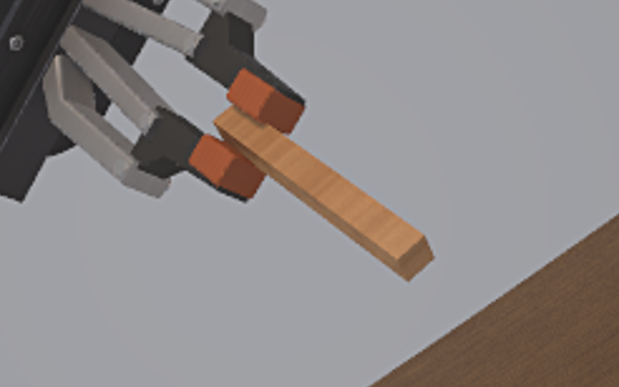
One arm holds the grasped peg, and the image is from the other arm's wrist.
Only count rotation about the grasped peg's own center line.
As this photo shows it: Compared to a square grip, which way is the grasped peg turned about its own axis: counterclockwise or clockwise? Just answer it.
Clockwise
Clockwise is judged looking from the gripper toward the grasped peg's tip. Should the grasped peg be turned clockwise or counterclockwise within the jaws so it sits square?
Clockwise
